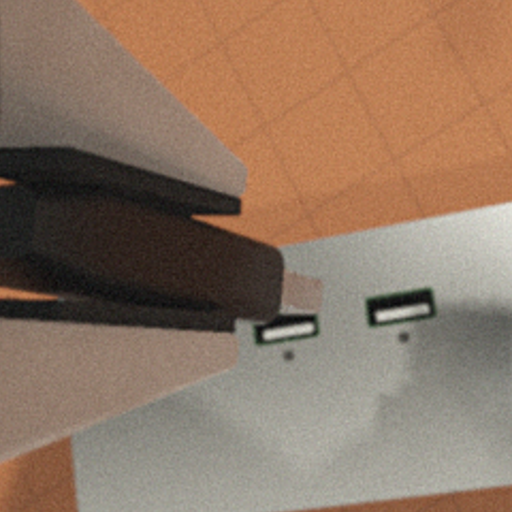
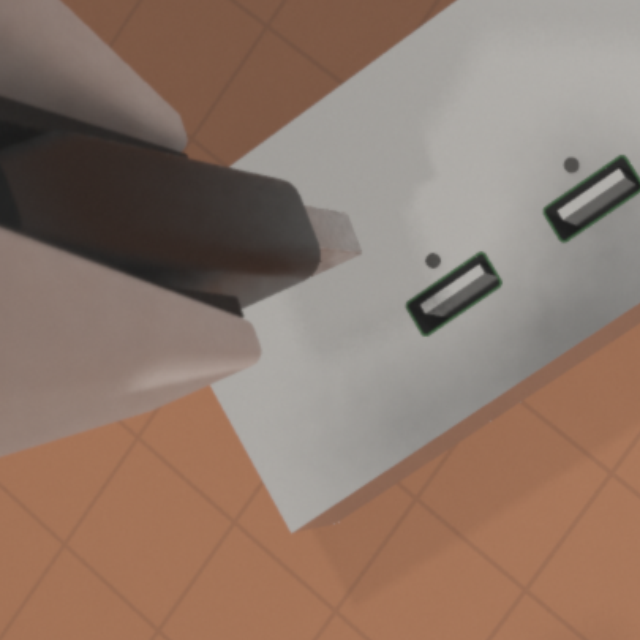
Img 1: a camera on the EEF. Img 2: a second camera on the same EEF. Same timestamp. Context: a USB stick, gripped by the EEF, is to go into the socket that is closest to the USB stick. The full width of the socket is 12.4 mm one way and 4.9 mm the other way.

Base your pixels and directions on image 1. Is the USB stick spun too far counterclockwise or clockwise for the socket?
Clockwise

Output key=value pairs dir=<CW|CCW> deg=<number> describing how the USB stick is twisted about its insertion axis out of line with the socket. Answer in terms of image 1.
dir=CW deg=10

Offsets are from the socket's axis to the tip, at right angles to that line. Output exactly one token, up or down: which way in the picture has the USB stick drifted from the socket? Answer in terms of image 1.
down

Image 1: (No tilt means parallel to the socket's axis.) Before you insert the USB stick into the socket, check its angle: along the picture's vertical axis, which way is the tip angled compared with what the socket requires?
Down

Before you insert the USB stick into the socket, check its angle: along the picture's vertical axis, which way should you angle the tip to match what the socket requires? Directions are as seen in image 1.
Up
